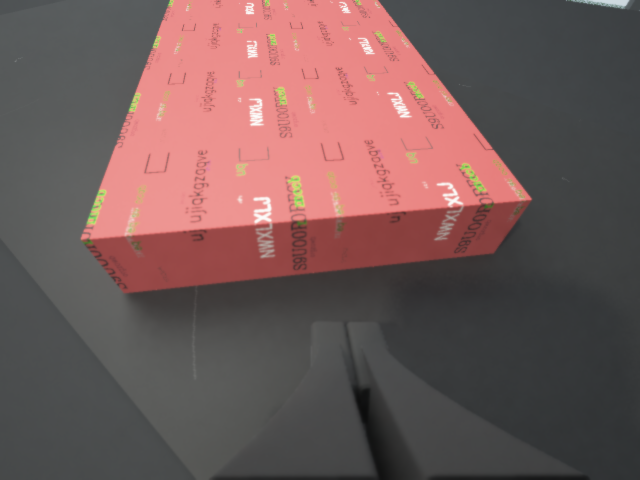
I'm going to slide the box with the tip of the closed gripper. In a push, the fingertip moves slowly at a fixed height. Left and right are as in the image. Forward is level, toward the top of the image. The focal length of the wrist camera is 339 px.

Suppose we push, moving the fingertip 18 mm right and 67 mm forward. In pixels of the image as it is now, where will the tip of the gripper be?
(382, 174)

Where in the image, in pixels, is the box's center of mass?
(292, 96)

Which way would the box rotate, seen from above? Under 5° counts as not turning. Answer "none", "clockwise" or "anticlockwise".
anticlockwise

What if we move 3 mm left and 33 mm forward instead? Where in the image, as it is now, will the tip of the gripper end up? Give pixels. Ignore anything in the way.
(331, 240)
